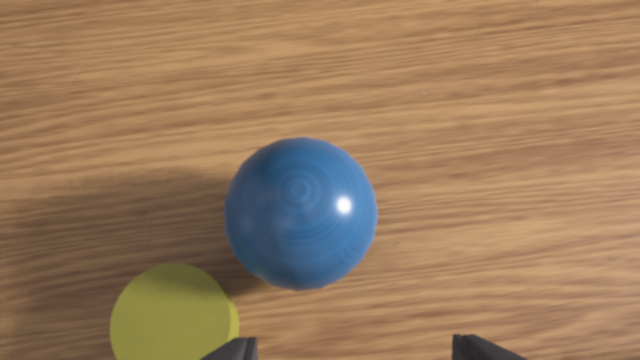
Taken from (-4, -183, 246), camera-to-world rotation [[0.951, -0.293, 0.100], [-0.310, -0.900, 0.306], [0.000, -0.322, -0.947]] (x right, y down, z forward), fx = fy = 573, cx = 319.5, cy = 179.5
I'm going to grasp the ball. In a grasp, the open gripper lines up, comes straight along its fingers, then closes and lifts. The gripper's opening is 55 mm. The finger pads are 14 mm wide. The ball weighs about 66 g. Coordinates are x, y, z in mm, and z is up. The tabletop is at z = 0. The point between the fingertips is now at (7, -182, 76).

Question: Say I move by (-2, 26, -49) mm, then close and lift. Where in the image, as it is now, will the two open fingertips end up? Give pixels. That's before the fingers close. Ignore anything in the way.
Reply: (247, 294) and (392, 292)

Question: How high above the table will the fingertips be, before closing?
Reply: 27 mm

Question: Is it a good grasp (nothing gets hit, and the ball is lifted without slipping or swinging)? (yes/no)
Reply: no

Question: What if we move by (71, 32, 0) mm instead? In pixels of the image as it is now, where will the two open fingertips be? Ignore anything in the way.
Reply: (448, 184) and (623, 182)

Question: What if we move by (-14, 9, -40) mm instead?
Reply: (223, 349) and (379, 347)

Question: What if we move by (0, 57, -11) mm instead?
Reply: (214, 189) and (379, 187)

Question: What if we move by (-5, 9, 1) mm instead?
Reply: (231, 333) and (423, 330)

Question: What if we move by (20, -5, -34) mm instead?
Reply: (328, 357) and (489, 355)
